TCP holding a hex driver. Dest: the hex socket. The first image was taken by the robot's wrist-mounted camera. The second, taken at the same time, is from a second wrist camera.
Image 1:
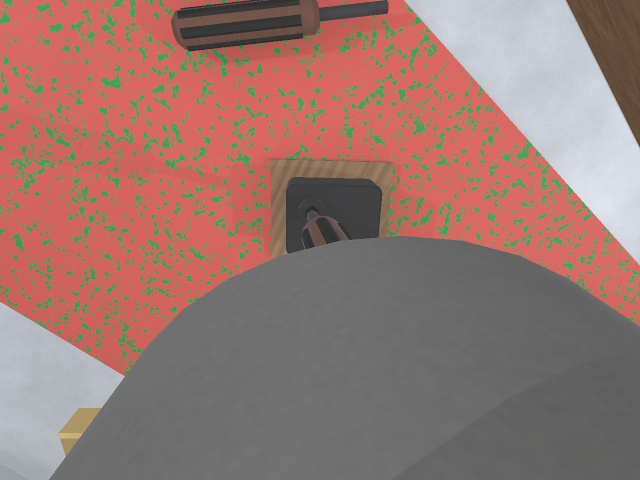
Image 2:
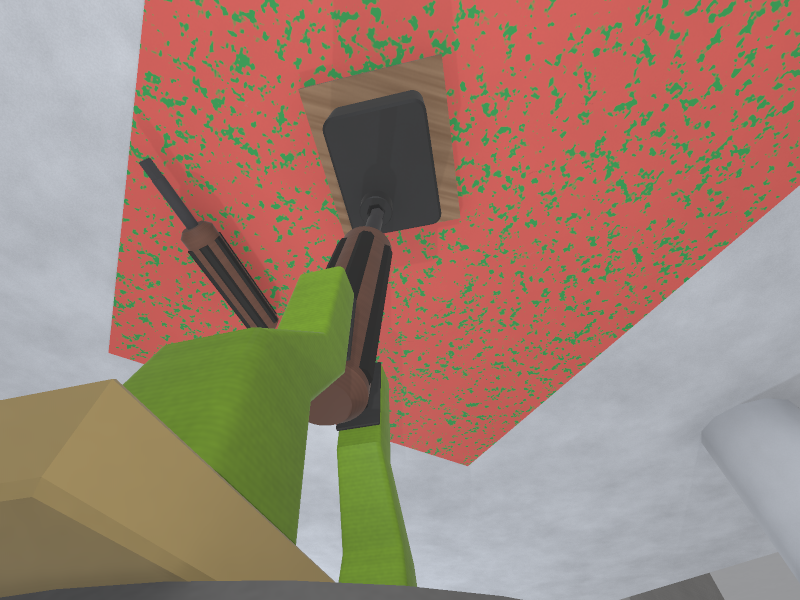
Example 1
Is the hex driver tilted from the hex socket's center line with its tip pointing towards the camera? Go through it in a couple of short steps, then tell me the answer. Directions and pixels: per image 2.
If it were straight, the hex driver would be seen about 24° from end-on
It's seen about 20° from end-on
Its rear end leans 24 - 20 = 4° towards the camera, so its tip points away from the camera
Answer: no

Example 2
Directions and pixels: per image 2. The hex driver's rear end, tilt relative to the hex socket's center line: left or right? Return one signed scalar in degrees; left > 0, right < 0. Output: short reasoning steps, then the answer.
Tip at x=377, y=214
50 mm back along its center line: x=363, y=260
If it were straight, that would be at x=370, y=270
The difference has a component of 8.4 px left
At about 2.81 px/mm, that's 8.4 / 2.81 = 3.0 mm
Its rear end leans asin(3.0 / 50) = 3° that way, so its tip points right
Answer: +3
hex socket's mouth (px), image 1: x=312, y=213
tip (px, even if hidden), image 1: x=312, y=215
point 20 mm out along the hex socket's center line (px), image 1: x=312, y=222
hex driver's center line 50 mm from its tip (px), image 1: x=324, y=241
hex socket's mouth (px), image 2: x=375, y=212
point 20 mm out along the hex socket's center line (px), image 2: x=373, y=231
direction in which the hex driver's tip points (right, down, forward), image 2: [0.06, -0.53, 0.85]
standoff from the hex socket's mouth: 2.1 mm
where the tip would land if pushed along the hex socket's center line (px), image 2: x=377, y=212
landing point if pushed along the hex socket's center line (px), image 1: x=312, y=214
